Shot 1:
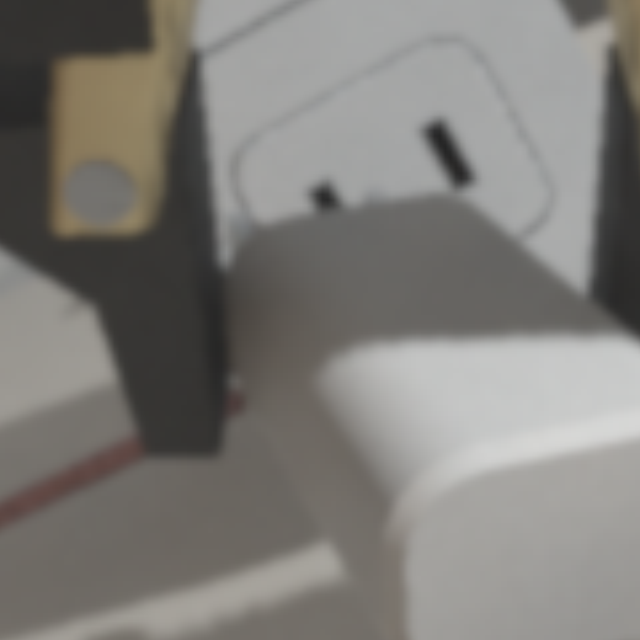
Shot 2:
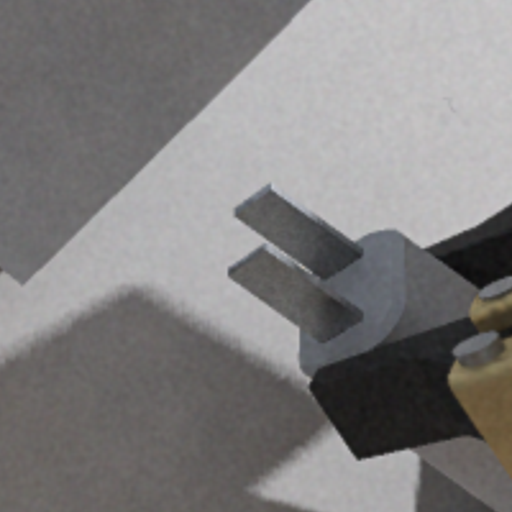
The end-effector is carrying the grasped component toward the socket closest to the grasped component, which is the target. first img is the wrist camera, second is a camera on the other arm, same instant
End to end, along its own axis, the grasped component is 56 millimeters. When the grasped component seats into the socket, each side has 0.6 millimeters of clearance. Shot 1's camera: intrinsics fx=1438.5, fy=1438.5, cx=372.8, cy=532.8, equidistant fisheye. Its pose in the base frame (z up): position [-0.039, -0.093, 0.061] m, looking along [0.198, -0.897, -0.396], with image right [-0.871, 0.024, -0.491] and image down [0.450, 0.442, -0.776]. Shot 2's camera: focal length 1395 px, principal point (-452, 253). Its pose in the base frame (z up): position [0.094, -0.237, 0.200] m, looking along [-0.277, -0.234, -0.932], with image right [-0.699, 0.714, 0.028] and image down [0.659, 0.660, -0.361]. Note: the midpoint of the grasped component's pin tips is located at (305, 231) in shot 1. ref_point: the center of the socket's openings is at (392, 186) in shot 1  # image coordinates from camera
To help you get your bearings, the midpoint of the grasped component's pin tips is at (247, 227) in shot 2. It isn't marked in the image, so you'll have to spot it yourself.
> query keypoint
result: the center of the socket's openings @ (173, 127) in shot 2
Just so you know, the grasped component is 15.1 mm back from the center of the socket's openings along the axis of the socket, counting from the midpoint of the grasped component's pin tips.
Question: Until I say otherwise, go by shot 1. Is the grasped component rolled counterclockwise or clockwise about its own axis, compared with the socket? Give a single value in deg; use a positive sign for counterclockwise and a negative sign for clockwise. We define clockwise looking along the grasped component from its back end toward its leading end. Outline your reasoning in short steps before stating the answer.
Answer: Across its leading end, its midline runs from (227, 245) to (381, 219)
Matched to the socket, that would run from (237, 276) to (372, 188)
So it's rolled about 25° clockwise
Answer: -25
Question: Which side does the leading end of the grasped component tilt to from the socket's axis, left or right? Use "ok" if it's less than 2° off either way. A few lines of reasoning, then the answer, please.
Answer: Leading end at (305, 231)
50 mm back along its center line: (540, 509)
If it were straight, that would be at (287, 452)
The difference has a component of 256.8 px right
At about 17.42 px/mm, that's 256.8 / 17.42 = 14.7 mm
Its back end leans asin(14.7 / 50) = 17° that way, so its leading end points left
Answer: left
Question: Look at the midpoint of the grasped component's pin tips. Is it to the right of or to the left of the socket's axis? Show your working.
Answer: Leading end at (305, 231), socket at (392, 186)
Gap along the axis ≈ 15.1 mm
Pushed straight in, it lands at (308, 194)
Its miss has a component of 83.9 px left
Scale that way ≈ 10.19 px/mm
Offset = 83.9 / 10.19 = 8.2 mm
Answer: left
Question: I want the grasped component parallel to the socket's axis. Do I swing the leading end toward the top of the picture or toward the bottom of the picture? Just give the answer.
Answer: down
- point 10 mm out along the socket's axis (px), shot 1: (396, 209)
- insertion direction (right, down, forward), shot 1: [-0.02, -0.44, 0.90]
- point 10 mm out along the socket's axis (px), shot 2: (234, 174)
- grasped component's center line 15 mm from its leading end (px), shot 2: (339, 293)
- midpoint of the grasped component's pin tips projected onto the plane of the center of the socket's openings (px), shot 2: (152, 151)
